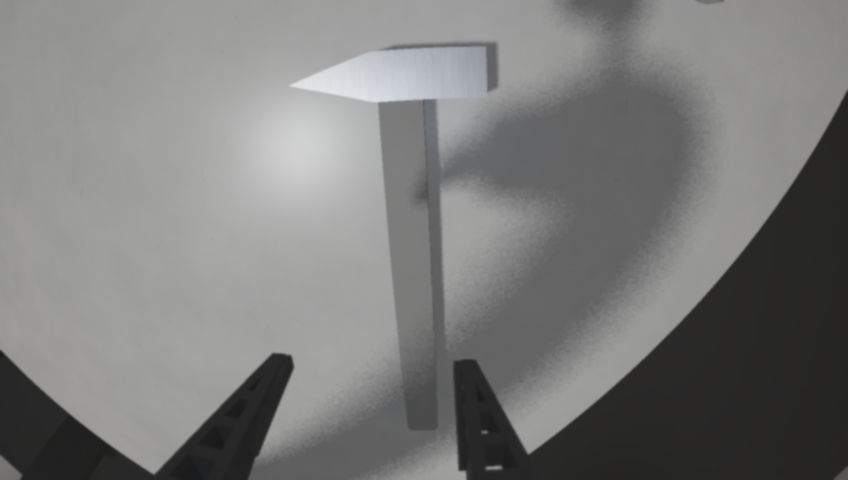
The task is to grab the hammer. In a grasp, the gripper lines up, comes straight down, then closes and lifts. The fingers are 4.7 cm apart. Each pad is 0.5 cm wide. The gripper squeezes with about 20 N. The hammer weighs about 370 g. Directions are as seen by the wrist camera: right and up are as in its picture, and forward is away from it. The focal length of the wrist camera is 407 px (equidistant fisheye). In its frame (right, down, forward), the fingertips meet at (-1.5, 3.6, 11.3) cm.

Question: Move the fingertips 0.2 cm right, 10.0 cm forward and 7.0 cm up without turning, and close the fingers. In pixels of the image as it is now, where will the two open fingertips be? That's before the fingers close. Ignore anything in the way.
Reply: (355, 176) and (443, 175)

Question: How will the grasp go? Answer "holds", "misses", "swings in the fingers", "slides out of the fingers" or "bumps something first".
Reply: holds

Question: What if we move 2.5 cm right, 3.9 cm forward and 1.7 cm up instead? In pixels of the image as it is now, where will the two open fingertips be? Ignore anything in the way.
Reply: (387, 290) and (511, 290)

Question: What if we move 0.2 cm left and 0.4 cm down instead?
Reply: (287, 373) and (444, 379)

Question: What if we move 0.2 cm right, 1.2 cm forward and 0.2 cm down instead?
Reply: (310, 354) and (456, 358)

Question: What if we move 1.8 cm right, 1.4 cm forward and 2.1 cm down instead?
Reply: (362, 409) and (503, 410)
